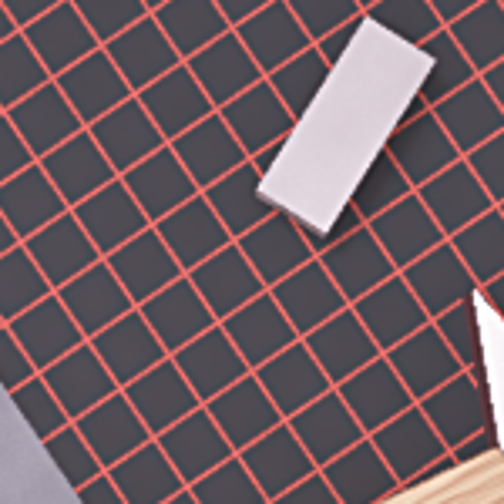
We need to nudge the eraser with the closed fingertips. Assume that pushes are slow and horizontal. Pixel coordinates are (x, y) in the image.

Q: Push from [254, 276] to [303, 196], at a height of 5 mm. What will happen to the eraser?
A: It slides along with almost no turn.
